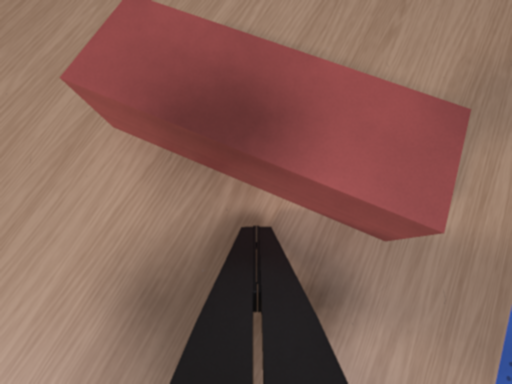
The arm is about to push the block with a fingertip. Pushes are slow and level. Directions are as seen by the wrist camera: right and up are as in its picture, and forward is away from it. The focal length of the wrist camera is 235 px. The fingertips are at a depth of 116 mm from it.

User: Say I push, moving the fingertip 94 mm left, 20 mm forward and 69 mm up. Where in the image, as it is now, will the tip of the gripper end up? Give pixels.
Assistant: (94, 109)

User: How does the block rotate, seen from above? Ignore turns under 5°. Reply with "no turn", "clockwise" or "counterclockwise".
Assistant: no turn
